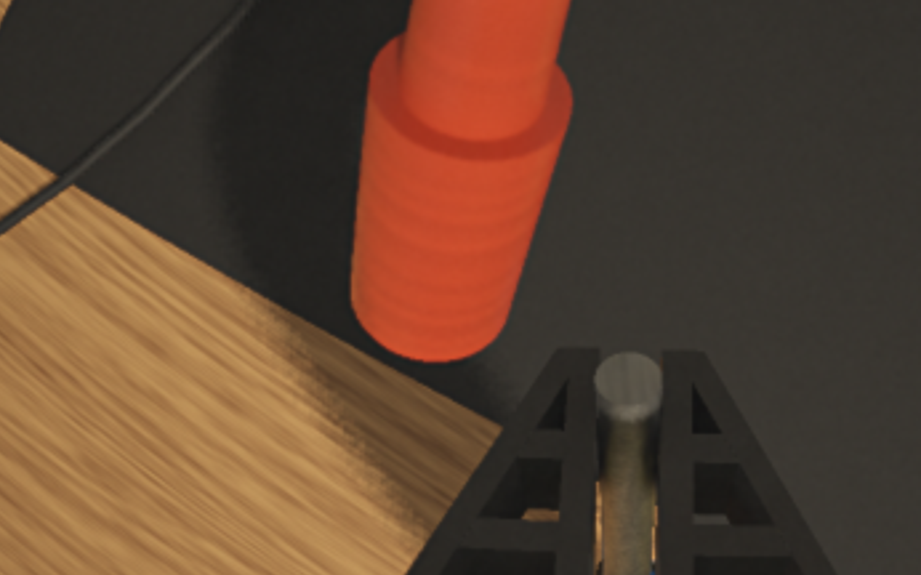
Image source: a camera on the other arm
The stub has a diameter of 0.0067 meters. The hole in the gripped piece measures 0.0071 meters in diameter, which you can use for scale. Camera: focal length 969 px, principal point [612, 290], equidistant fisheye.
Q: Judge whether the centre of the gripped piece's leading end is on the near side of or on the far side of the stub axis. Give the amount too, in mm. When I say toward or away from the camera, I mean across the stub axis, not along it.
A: near side, 5.6 mm
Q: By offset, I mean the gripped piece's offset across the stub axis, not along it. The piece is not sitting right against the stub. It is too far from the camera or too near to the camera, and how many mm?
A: Too near to the camera, by 5.6 mm.
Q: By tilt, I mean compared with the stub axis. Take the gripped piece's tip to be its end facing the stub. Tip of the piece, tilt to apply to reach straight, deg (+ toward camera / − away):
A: 7°
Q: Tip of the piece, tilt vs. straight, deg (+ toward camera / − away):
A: -7°
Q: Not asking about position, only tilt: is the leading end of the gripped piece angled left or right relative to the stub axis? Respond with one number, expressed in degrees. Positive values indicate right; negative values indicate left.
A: -15
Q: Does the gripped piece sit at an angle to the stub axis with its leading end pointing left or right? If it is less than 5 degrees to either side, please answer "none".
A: left
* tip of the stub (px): [628, 378]
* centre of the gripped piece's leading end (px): [430, 294]
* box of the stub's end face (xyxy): [595, 352, 662, 405]
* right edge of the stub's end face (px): [661, 375]
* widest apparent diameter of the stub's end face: 67 px
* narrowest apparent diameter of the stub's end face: 53 px
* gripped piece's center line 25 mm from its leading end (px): [478, 56]
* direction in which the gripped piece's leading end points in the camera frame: [-0.26, 0.58, 0.77]
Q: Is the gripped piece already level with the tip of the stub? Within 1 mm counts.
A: no
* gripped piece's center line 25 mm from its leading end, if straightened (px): [376, 26]
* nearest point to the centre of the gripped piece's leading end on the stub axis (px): [629, 224]
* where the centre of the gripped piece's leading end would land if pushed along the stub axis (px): [464, 442]
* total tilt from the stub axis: 16 degrees
